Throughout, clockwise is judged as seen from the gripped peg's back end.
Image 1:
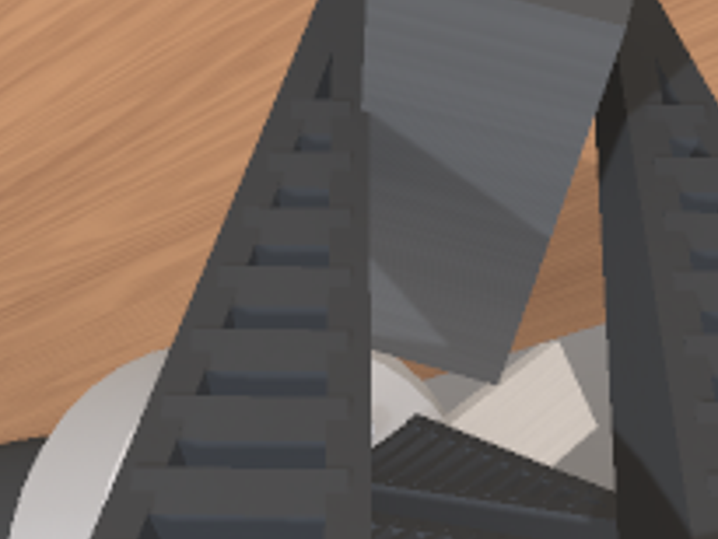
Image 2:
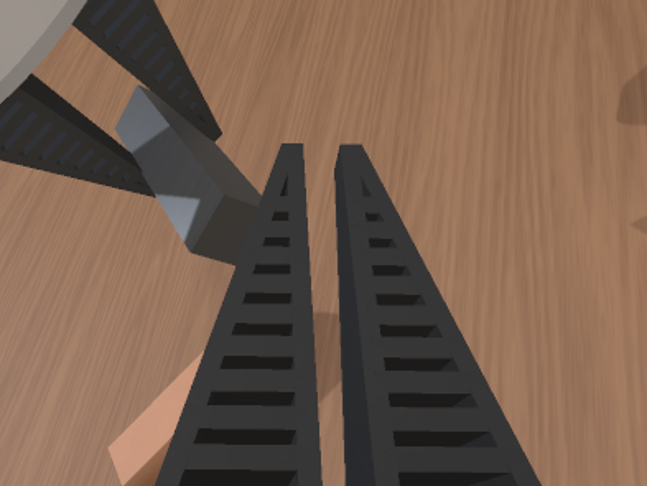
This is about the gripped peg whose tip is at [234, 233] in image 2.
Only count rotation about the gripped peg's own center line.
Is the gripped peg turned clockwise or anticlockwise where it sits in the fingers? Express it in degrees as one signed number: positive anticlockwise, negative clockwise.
-15.8
